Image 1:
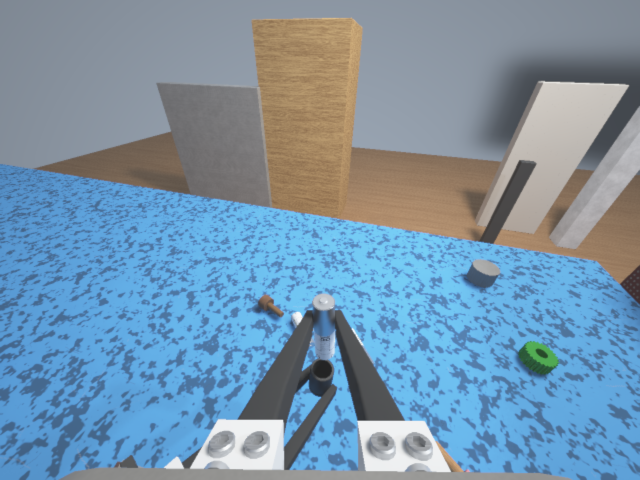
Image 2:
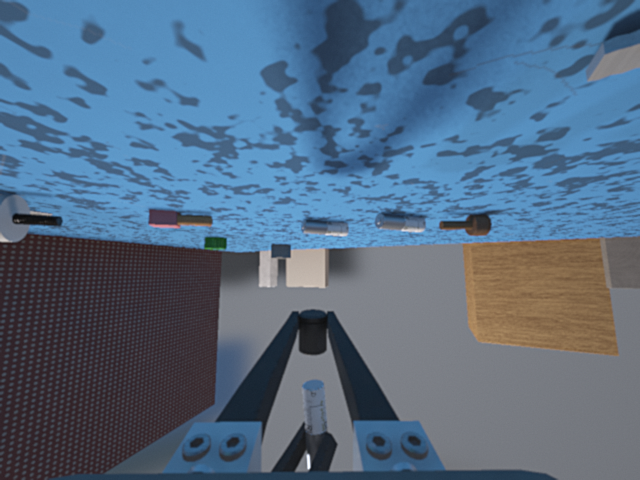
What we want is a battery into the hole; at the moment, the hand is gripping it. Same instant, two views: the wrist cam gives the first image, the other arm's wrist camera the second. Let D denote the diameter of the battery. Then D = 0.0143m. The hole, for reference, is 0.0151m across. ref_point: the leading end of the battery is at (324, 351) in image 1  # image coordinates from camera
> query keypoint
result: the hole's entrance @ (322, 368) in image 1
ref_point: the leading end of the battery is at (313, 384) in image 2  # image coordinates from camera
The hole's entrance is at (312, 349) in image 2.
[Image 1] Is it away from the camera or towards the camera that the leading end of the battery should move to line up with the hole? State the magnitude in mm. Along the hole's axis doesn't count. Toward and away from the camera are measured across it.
0.0 mm
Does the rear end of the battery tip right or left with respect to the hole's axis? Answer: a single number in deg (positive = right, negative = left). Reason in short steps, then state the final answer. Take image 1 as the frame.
Tip at (324, 351)
50 mm back along its center line: (323, 301)
If it were straight, that would be at (332, 301)
The difference has a component of 8.8 px left
At about 1.63 px/mm, that's 8.8 / 1.63 = 5.4 mm
Its rear end leans asin(5.4 / 50) = 6° that way, so its tip points right
Answer: -6
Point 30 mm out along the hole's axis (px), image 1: (326, 344)
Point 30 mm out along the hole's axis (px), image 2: (312, 396)
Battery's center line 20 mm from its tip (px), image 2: (315, 417)
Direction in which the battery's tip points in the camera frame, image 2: [-0.08, -0.99, 0.10]
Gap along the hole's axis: 22.4 mm
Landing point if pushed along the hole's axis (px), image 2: (313, 349)
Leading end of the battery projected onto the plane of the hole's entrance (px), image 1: (321, 368)
